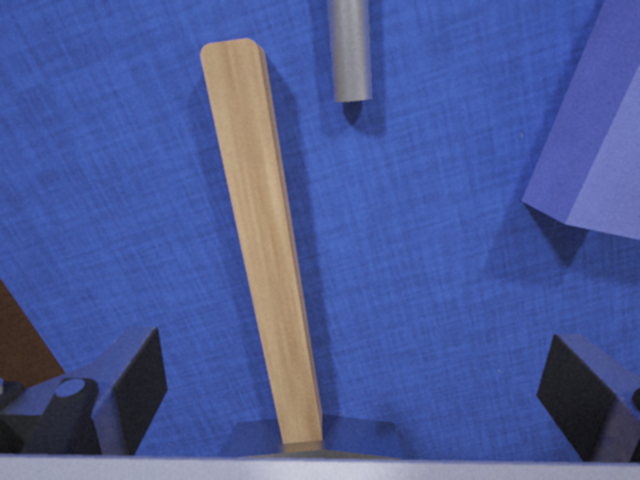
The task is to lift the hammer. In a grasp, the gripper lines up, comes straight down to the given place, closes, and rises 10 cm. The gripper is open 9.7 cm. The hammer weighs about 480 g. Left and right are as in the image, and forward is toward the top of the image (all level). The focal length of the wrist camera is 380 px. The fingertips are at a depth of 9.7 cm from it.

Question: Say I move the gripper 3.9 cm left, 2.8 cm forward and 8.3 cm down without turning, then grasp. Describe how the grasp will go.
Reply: The fingers miss it, and close on air.

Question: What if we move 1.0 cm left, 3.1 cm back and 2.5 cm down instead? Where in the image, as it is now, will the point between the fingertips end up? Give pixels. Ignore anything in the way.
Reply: [315, 387]
